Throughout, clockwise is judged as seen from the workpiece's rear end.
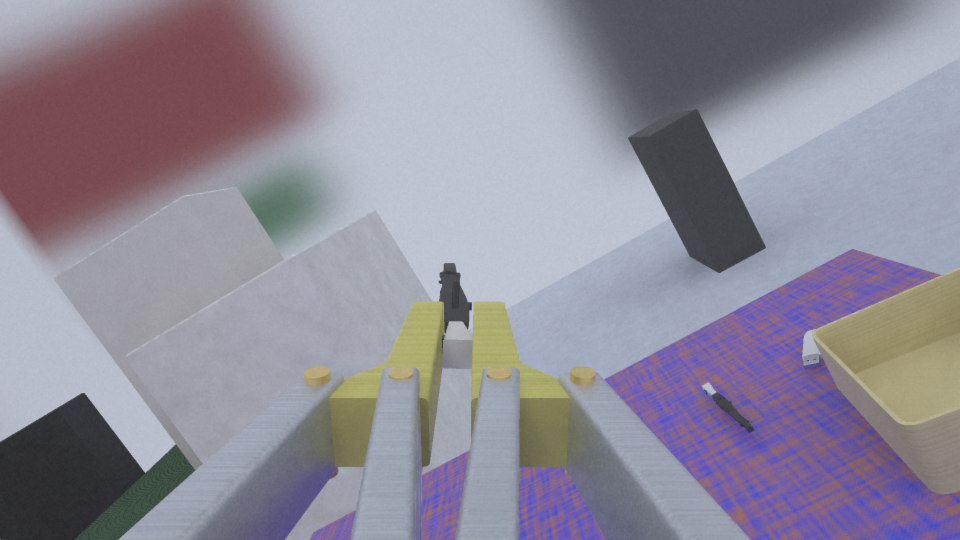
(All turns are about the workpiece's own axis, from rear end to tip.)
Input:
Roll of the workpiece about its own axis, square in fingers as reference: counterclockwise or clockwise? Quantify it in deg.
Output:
clockwise, 4°
